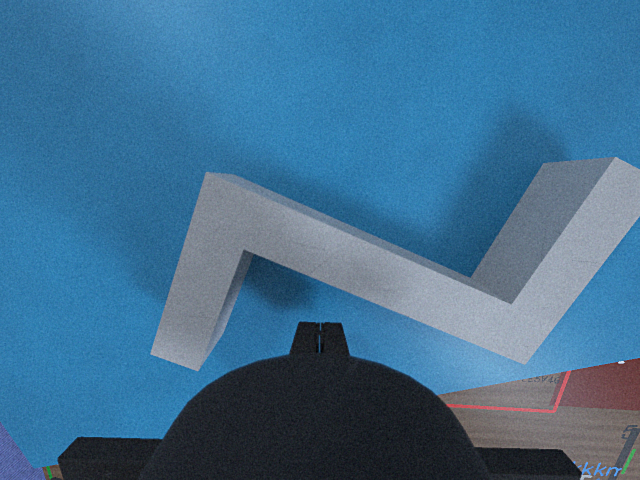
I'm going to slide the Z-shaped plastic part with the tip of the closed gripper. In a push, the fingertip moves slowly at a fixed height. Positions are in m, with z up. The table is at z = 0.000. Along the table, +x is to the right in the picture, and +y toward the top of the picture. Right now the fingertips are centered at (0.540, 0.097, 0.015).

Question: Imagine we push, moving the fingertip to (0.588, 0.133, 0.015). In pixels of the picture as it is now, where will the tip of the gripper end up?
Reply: (427, 266)

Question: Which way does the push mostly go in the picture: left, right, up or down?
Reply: right

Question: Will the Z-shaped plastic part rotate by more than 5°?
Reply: Yes.

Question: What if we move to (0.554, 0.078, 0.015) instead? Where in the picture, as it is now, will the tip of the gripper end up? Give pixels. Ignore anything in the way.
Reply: (348, 367)

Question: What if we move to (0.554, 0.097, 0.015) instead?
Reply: (349, 335)
